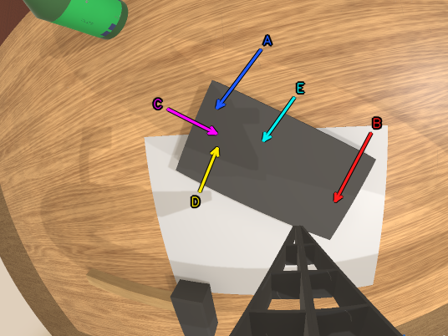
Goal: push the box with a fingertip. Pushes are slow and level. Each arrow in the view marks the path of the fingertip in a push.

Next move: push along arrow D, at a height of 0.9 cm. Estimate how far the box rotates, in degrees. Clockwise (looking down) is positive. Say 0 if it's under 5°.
20
